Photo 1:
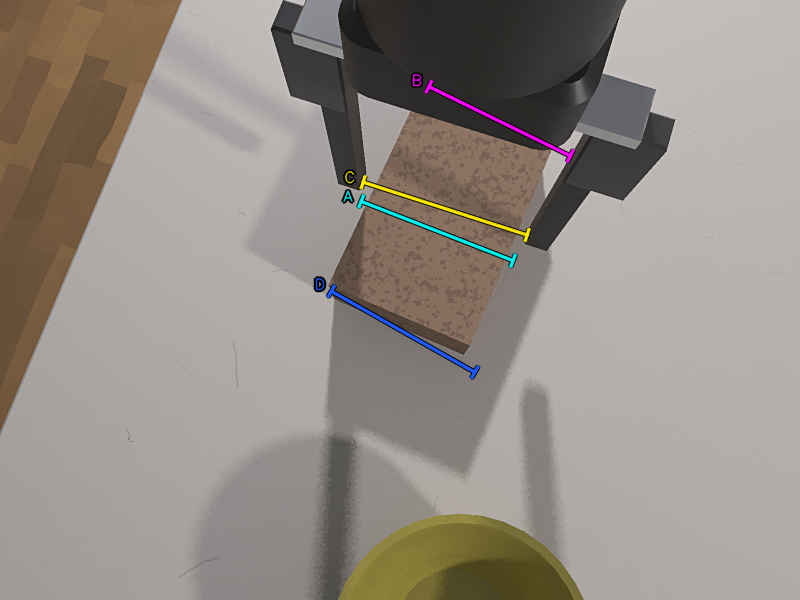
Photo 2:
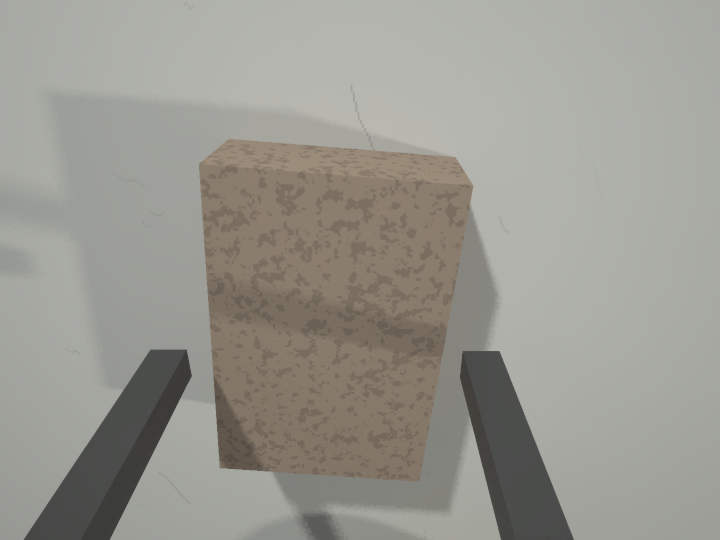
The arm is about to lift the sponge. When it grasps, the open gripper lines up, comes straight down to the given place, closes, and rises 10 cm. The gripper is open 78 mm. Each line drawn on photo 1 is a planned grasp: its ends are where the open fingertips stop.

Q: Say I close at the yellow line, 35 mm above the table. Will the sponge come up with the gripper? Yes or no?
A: No
